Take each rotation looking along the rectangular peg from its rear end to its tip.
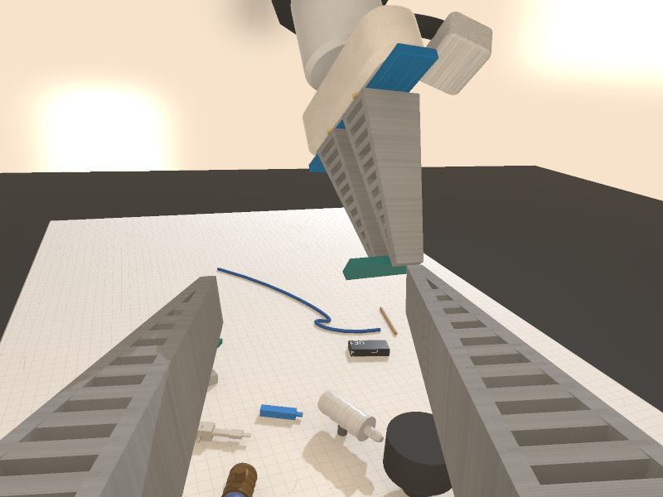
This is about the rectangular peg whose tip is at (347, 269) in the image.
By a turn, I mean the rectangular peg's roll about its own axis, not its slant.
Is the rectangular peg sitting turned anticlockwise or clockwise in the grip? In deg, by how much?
clockwise, 18 degrees
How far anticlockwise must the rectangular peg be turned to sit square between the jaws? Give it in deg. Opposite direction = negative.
18
